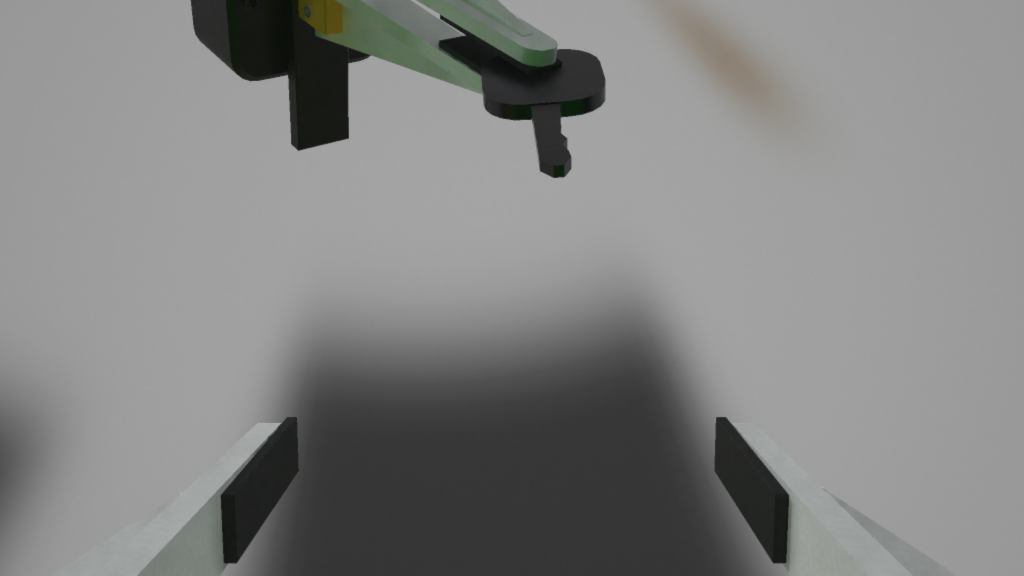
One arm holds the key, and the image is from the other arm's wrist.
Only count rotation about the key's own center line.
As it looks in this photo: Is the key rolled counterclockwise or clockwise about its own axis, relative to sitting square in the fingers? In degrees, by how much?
counterclockwise, 9 degrees

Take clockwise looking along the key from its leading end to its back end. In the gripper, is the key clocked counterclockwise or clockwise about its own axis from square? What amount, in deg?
counterclockwise, 9 degrees

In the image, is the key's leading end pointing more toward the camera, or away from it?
toward
